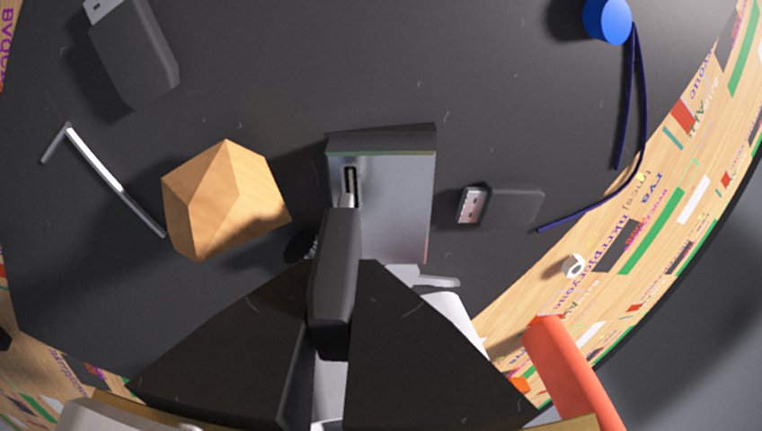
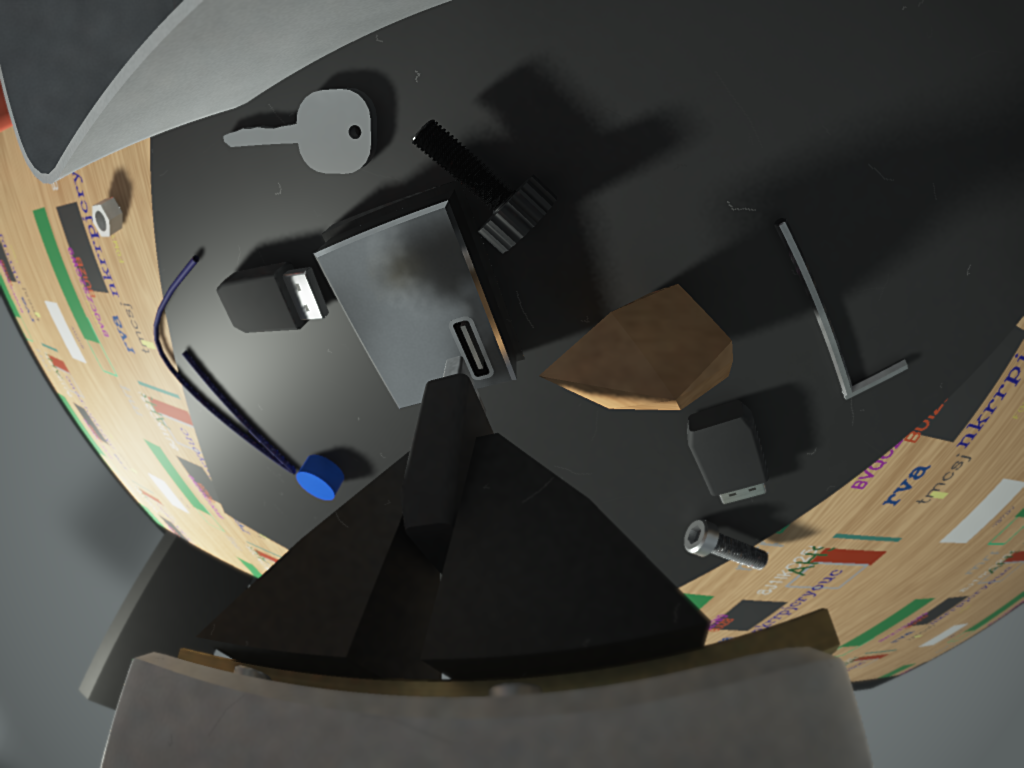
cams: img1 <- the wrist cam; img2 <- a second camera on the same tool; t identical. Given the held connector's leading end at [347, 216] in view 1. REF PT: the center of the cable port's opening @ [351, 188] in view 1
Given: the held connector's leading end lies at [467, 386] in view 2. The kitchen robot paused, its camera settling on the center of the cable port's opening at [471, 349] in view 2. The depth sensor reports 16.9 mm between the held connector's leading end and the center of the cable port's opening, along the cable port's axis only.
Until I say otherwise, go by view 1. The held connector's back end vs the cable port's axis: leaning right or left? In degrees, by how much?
0 deg
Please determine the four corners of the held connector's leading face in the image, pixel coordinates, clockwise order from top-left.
[338, 192], [352, 192], [355, 238], [342, 237]
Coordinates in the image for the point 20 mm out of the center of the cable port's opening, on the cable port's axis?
[347, 222]
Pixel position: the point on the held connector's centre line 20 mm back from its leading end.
[341, 259]
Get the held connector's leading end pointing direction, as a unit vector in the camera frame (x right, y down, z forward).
[0.00, -0.60, 0.80]
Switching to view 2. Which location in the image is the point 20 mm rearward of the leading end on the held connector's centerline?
[460, 444]
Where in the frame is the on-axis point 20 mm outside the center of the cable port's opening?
[465, 394]
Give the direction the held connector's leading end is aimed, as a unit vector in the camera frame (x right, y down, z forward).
[0.00, -0.60, 0.80]
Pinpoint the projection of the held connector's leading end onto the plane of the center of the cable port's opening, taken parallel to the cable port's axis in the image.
[472, 349]
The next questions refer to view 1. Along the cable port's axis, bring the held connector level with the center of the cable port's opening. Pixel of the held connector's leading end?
[351, 188]
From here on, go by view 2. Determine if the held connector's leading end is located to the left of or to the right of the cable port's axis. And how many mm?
Right, 0.1 mm
